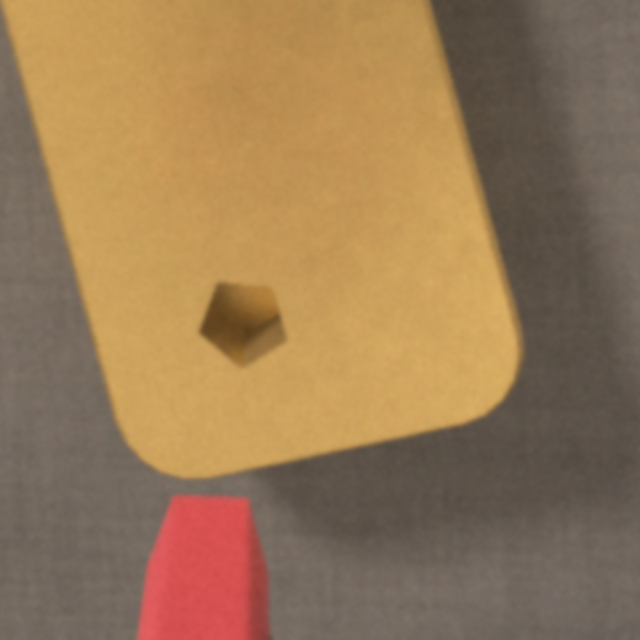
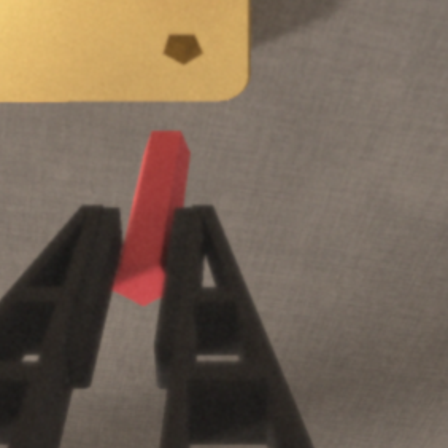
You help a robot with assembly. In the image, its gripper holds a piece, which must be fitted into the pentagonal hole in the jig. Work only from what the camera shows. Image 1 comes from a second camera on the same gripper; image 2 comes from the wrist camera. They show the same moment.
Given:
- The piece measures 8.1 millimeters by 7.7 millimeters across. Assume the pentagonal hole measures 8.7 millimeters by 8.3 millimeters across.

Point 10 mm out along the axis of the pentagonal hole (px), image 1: (231, 389)
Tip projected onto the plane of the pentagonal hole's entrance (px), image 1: (246, 322)
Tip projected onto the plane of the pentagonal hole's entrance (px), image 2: (183, 47)

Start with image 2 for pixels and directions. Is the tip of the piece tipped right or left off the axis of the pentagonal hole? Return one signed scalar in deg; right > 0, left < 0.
1
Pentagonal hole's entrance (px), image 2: (182, 48)

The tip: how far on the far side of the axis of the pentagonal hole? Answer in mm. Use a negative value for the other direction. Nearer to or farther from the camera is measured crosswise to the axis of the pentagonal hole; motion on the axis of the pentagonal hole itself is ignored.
-0.3
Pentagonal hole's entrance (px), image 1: (243, 322)
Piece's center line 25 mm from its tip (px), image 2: (142, 280)
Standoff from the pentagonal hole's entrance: 26.4 mm
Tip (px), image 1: (208, 548)
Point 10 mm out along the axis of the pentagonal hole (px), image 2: (177, 81)

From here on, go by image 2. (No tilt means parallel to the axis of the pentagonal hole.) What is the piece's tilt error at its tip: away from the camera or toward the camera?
The tip is off by 5° away from the camera.

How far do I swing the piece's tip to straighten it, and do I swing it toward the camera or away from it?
5°, toward the camera
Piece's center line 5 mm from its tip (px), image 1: (205, 613)
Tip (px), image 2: (167, 146)
